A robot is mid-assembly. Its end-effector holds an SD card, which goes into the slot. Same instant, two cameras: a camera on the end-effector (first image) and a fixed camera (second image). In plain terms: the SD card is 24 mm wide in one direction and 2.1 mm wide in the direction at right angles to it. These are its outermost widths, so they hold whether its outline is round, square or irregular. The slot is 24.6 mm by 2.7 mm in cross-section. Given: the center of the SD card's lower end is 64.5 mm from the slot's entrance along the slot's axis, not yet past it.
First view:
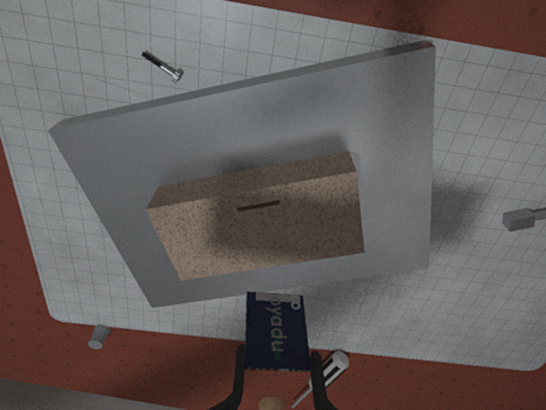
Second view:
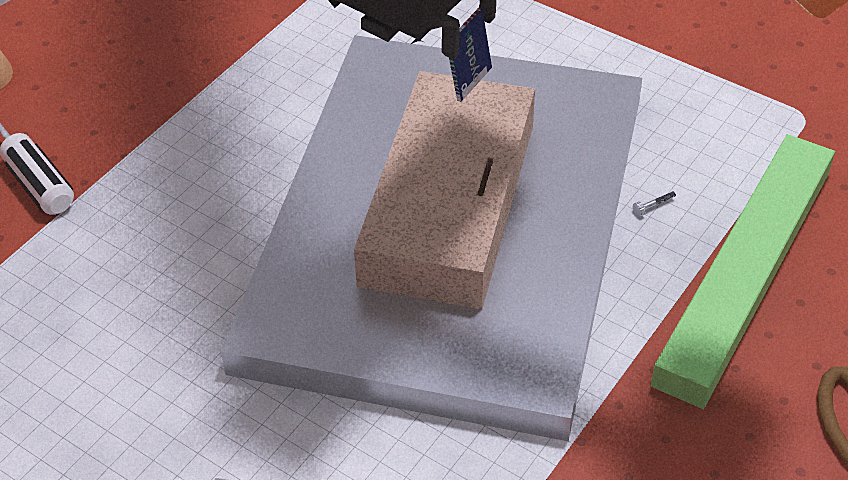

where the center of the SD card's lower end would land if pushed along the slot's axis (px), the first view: (275, 208)
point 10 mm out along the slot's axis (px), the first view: (257, 216)
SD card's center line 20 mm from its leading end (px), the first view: (276, 338)
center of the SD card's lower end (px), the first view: (274, 294)
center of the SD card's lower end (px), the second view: (474, 84)
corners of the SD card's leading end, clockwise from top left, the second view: (488, 66), (492, 67), (461, 102), (457, 101)
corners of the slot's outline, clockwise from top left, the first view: (236, 208), (278, 200), (279, 204), (237, 211)
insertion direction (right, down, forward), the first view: [0.01, -0.55, 0.83]
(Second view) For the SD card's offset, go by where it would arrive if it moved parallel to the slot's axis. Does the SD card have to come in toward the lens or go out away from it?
out
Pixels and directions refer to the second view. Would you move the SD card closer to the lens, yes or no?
No
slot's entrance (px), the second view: (485, 176)
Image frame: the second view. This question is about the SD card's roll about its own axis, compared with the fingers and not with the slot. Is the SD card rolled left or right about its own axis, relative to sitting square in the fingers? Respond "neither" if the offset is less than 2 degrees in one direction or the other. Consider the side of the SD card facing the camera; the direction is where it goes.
neither
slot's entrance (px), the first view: (258, 206)
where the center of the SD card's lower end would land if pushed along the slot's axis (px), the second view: (473, 189)
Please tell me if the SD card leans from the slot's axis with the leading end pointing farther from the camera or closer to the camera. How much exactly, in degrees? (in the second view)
1 degree closer
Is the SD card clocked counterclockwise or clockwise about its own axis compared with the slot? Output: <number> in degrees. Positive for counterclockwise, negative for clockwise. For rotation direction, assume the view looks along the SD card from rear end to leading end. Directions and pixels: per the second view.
-21
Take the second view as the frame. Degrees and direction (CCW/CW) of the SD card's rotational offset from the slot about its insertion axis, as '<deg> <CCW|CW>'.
21 CW
